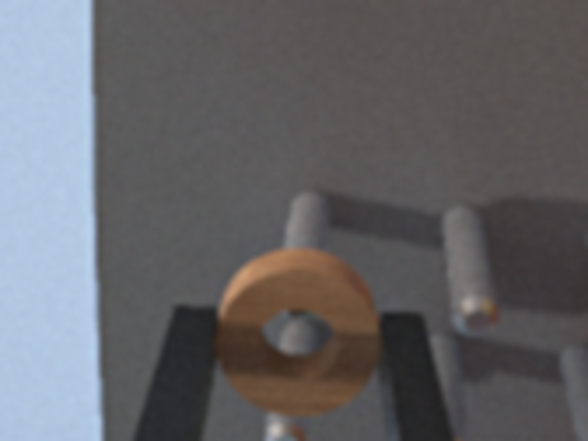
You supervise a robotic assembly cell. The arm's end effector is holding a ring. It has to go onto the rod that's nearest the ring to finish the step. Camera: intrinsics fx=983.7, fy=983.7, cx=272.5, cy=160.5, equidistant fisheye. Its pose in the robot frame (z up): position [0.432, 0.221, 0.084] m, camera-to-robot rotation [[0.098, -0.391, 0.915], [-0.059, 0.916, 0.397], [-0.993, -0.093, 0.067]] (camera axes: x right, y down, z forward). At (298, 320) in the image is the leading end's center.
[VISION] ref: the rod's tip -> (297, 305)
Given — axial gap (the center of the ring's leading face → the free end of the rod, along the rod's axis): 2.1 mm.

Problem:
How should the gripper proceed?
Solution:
Swing the ring's back end 3° left and 8° away from the camera, pivoting on its leading end. Then slide it straight on.

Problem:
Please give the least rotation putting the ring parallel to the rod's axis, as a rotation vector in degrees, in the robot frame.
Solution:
[0, 3, -8]

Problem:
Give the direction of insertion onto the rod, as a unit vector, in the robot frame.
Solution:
[1.00, 0.00, 0.00]

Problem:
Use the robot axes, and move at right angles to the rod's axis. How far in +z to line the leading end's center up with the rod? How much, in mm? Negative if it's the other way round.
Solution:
0.5

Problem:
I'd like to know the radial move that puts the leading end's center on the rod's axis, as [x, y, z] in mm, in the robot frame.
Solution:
[0.0, -1.8, 0.5]

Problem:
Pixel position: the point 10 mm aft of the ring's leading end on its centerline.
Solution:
(297, 345)

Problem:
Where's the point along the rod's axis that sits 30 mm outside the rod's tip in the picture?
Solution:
(282, 407)

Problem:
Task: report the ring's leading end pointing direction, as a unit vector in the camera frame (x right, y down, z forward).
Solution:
[0.04, -0.27, 0.96]

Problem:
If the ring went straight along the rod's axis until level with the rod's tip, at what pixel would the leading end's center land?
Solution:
(299, 314)

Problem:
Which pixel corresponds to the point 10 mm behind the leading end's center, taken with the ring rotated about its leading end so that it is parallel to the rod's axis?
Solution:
(294, 352)
